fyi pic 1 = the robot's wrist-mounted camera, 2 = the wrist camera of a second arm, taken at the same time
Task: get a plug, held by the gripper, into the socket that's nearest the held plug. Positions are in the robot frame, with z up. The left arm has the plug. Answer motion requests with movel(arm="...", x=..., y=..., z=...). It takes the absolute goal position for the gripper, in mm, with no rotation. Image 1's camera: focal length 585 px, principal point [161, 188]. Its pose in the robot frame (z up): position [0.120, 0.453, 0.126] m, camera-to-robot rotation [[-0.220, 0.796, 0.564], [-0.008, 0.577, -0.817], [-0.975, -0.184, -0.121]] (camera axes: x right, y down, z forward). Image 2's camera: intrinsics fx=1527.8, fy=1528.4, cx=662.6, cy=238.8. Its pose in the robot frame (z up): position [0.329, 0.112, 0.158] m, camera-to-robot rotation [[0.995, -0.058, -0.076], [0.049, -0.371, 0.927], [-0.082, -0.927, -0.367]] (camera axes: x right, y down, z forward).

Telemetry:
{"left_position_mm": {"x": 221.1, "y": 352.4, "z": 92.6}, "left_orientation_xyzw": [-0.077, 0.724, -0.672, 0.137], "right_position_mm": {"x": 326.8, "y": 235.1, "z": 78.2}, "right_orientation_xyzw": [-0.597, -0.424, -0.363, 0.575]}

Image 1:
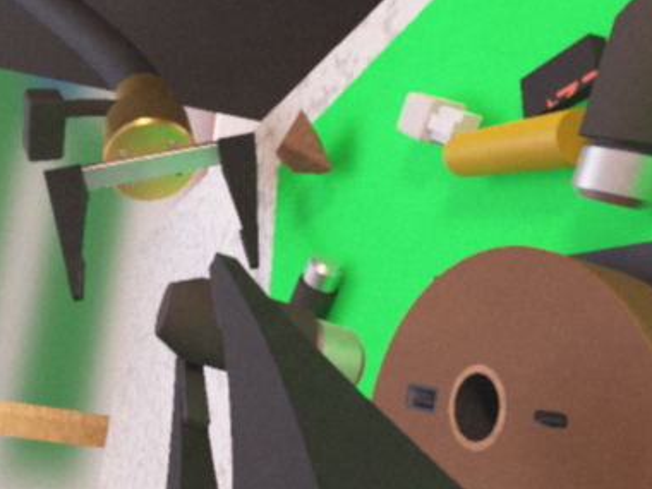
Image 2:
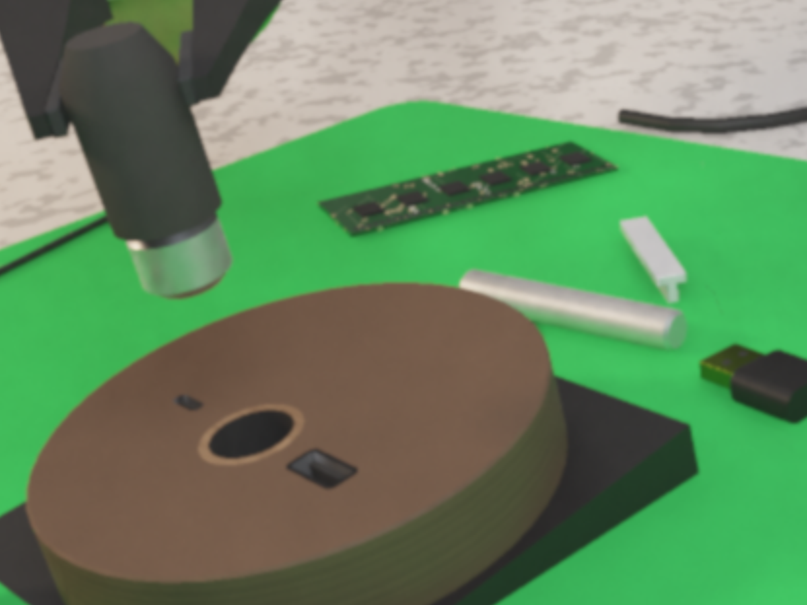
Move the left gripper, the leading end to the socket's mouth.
movel(arm="left", x=225.0, y=355.6, z=59.6)

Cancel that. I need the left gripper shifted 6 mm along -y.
movel(arm="left", x=221.1, y=346.4, z=92.6)

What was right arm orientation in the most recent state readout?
[-0.597, -0.424, -0.363, 0.575]
